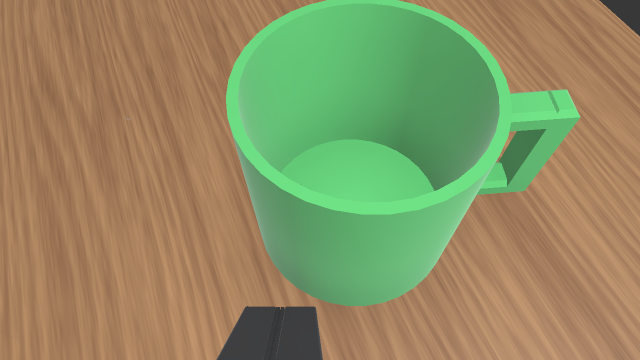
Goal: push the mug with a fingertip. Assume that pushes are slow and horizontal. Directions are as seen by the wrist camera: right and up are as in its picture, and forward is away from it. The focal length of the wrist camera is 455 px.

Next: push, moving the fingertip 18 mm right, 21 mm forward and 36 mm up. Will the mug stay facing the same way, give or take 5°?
Yes.

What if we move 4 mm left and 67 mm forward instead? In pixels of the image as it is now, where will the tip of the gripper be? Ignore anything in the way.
(285, 272)

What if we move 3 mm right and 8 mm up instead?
(292, 297)

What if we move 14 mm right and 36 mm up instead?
(338, 181)

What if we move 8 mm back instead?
(278, 338)

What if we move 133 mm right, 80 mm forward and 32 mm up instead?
(611, 191)

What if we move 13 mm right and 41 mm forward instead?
(328, 288)
